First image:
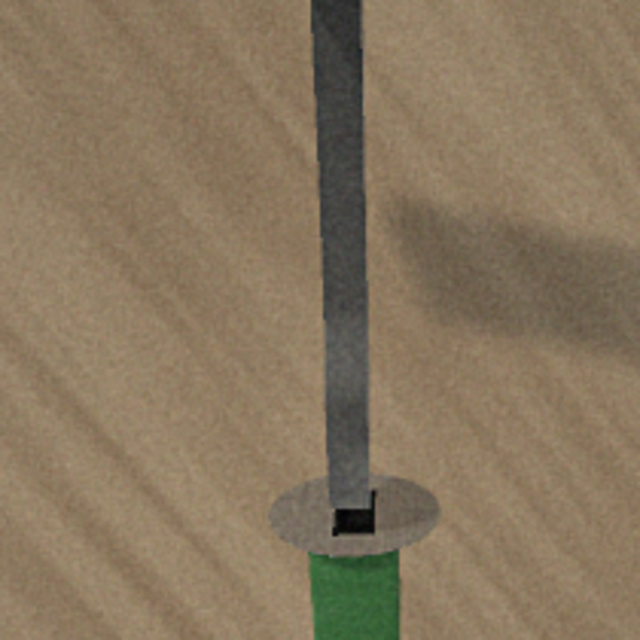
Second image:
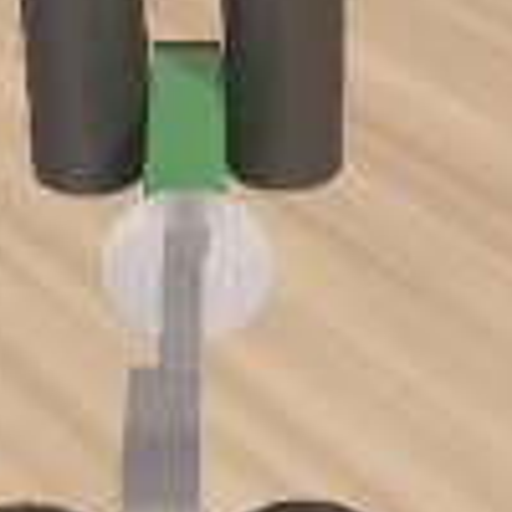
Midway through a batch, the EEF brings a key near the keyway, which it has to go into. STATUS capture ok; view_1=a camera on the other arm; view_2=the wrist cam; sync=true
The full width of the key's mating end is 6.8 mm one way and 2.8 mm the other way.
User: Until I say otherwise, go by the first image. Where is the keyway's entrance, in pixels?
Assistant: (354, 512)

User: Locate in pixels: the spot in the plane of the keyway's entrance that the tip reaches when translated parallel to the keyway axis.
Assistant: (352, 533)

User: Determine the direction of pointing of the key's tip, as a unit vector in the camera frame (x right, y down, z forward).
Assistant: [-0.01, 0.86, 0.51]

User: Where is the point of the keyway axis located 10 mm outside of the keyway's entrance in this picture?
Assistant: (349, 386)

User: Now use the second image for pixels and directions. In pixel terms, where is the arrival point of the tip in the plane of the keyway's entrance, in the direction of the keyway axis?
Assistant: (186, 228)

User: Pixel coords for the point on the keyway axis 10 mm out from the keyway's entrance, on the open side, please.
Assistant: (186, 327)

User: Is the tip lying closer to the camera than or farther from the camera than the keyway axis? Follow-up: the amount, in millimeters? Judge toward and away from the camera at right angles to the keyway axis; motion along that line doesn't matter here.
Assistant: 3 mm closer

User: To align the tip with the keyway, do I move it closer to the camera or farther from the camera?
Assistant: farther

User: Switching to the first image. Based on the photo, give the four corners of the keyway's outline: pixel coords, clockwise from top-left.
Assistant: (336, 490), (376, 489), (374, 535), (332, 536)

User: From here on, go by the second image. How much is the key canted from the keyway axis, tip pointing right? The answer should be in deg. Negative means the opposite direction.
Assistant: 1

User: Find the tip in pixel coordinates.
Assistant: (186, 242)

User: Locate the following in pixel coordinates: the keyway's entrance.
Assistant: (187, 267)

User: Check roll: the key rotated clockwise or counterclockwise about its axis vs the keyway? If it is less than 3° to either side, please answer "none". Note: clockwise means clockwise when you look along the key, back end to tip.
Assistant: none

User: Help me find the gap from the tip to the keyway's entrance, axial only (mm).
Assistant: 3

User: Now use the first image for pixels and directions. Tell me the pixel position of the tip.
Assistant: (350, 502)

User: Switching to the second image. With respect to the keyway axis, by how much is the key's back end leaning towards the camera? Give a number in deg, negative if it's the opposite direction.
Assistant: 0

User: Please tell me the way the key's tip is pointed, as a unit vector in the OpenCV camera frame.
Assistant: [-0.01, -0.43, 0.90]

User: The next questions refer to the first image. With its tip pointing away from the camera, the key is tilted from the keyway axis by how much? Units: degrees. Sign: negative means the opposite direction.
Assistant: 0
